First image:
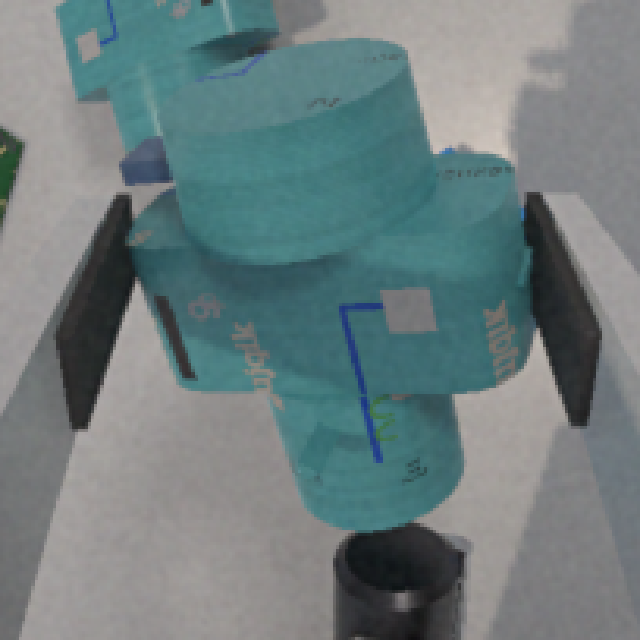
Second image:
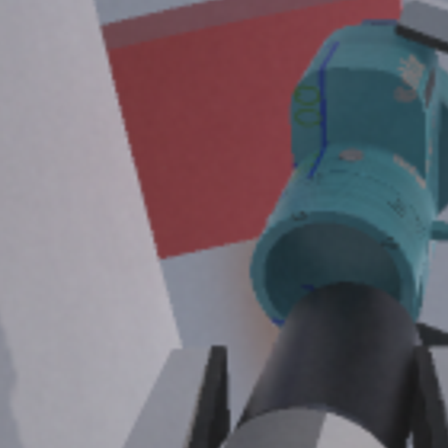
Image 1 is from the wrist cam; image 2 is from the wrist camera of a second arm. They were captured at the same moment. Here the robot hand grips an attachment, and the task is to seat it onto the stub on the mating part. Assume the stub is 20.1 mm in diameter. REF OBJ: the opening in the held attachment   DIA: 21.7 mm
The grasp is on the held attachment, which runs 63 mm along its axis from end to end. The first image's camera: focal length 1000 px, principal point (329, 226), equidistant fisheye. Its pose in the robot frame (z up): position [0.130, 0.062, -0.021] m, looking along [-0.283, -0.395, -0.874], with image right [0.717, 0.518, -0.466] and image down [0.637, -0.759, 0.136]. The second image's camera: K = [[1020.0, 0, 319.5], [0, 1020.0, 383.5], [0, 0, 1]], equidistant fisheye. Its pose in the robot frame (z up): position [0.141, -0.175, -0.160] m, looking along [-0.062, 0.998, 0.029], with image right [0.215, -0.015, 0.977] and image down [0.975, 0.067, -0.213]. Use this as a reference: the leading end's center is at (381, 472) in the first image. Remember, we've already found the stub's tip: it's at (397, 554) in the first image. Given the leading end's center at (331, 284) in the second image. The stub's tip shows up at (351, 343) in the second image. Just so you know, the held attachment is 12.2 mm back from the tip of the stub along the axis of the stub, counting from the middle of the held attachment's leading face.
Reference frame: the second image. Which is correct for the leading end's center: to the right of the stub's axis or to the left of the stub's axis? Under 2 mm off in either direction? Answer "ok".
Left
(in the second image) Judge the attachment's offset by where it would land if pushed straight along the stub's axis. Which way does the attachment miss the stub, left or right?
left
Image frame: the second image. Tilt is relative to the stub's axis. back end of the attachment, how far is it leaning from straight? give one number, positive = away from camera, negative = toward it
-13°
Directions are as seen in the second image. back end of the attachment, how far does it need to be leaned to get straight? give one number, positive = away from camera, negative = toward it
+13°
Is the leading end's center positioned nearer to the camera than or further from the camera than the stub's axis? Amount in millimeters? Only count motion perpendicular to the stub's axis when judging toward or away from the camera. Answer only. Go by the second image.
Nearer, 2.7 mm
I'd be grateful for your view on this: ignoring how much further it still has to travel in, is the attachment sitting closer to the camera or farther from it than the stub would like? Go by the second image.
closer
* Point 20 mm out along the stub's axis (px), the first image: (402, 456)
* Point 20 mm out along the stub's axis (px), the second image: (366, 293)
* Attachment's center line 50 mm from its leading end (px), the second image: (382, 147)
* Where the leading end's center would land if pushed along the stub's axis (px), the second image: (320, 314)
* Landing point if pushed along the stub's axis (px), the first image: (379, 530)
